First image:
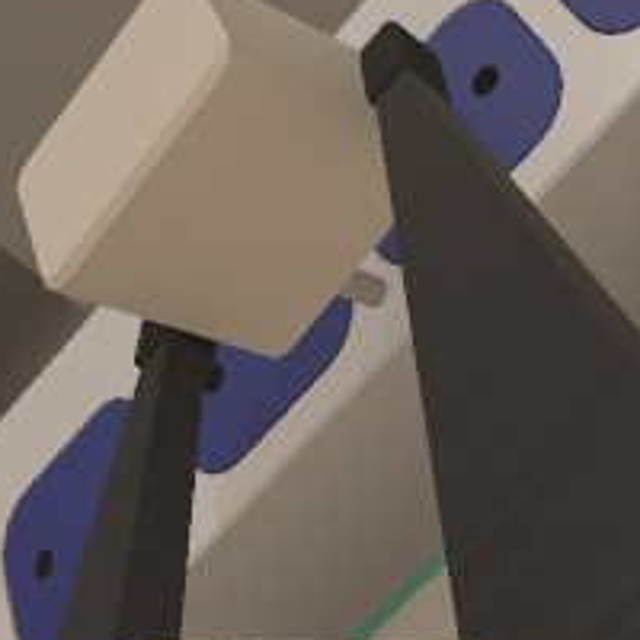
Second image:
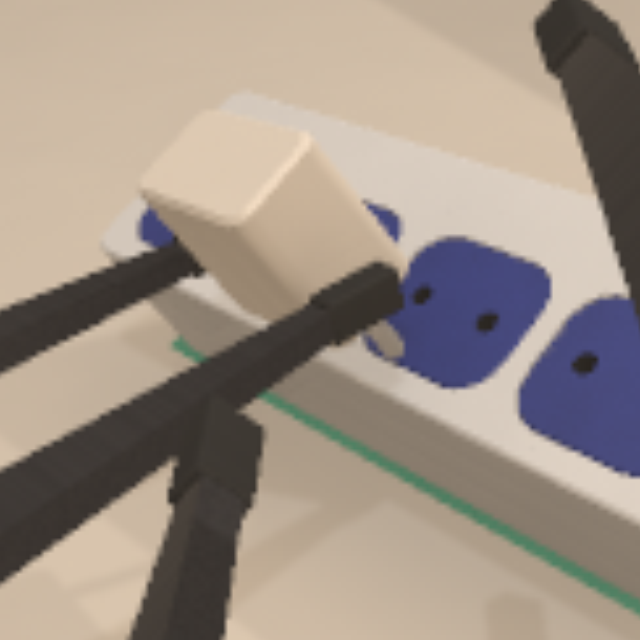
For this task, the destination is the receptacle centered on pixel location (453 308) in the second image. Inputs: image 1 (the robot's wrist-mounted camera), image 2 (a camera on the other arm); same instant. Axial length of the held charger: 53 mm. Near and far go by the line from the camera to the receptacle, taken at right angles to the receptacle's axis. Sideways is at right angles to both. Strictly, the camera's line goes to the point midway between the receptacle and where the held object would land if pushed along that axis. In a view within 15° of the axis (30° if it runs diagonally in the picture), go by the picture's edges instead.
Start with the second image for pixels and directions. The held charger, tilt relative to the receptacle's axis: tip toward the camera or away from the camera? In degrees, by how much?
Toward, 3 degrees
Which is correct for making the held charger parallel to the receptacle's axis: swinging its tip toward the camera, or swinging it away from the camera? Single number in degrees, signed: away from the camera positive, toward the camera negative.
+3
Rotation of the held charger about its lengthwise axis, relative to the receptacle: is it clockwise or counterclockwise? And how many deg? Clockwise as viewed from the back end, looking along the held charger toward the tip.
Counterclockwise, 1 degree
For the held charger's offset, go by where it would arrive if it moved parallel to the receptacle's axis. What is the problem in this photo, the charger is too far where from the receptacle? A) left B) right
A
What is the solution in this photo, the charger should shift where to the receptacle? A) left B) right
B
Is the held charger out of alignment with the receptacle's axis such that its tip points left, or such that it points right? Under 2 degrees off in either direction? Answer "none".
none
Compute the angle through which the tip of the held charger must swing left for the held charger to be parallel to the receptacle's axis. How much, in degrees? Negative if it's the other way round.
+1
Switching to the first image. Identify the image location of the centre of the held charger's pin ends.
(419, 244)
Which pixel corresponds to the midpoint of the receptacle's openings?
(442, 127)
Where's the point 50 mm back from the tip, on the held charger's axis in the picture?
(130, 129)
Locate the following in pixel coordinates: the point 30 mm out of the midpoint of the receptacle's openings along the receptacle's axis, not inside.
(299, 45)
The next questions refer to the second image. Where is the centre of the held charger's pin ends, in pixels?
(367, 339)
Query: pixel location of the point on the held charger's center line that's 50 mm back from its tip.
(227, 172)
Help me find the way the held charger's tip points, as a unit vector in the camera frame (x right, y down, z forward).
[0.51, 0.71, 0.48]
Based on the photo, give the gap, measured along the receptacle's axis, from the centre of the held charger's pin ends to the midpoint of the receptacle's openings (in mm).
2 mm
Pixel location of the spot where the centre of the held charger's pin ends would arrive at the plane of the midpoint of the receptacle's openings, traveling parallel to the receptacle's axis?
(372, 345)
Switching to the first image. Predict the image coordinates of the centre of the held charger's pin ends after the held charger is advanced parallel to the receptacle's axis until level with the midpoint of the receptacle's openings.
(428, 248)
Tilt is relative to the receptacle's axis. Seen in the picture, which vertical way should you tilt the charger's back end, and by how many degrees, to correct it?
Up, 3°
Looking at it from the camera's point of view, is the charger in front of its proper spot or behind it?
front
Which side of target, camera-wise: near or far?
Near.
